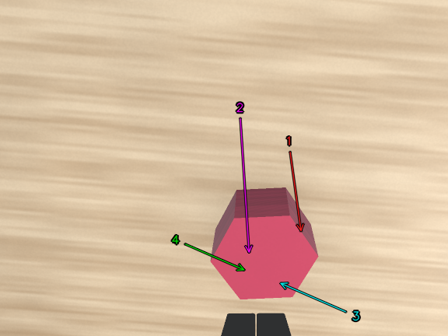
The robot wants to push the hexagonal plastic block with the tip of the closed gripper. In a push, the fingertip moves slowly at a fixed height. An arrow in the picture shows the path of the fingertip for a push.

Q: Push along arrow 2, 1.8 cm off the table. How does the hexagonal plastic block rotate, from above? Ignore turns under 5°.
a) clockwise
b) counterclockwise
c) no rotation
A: b
